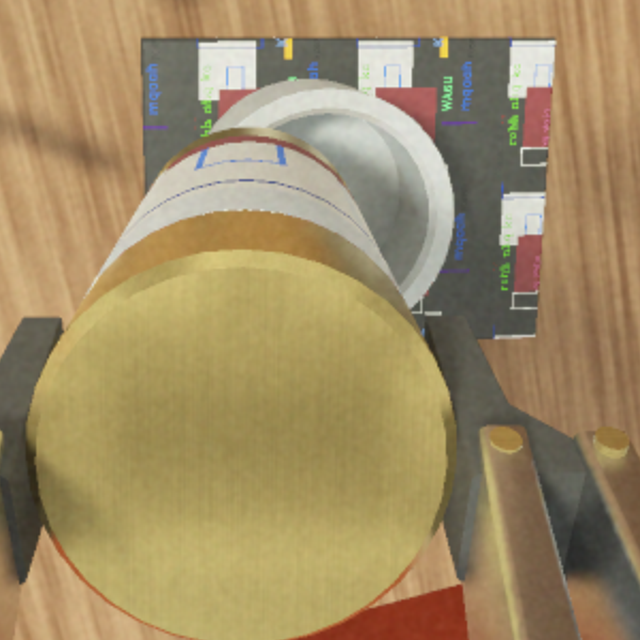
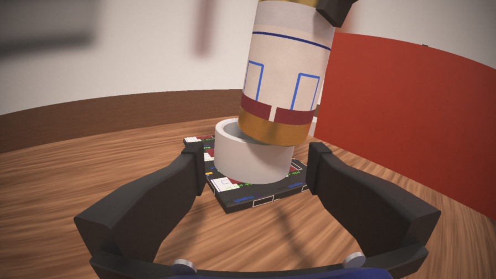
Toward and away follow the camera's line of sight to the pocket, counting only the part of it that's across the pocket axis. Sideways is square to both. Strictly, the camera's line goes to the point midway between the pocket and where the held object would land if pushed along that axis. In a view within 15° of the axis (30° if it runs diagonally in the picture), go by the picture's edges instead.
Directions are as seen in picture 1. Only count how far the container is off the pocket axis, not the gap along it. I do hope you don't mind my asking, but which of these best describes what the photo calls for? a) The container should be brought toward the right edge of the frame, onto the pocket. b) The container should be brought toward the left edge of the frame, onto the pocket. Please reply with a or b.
a
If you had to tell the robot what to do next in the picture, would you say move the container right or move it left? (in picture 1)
I'd say move it right.
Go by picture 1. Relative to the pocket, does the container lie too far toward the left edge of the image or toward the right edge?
It lies too far toward the left edge.
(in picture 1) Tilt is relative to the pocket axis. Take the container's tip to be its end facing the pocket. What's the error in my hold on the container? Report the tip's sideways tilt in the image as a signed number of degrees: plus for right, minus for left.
5.7°
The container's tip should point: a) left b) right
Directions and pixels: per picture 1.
a
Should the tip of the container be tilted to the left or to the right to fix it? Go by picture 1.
The tip should be tilted to the left.
